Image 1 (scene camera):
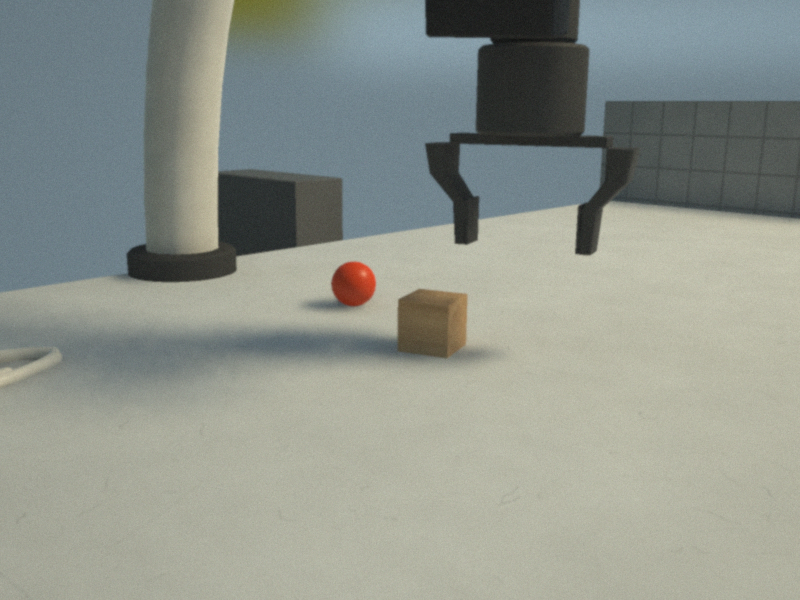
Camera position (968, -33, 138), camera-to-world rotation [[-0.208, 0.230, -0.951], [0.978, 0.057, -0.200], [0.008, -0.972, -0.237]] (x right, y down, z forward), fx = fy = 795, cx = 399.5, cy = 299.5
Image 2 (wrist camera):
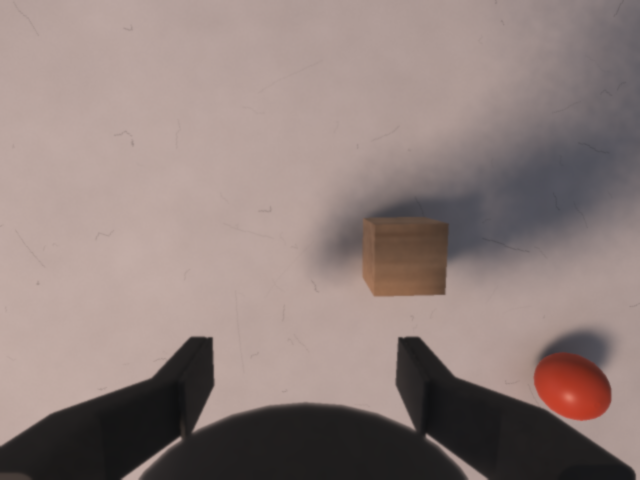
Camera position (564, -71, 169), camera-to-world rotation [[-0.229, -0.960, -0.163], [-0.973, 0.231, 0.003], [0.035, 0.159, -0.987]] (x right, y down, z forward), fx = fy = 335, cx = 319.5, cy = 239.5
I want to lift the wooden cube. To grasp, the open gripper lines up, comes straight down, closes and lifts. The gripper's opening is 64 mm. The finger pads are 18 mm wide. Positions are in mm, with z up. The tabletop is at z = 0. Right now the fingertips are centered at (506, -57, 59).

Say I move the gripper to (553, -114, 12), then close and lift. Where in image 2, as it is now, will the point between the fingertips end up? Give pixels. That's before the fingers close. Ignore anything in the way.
(402, 188)

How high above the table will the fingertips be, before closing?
12 mm

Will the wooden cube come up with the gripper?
No

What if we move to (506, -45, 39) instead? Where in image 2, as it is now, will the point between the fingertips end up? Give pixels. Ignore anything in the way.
(280, 341)

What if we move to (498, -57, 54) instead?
(311, 372)
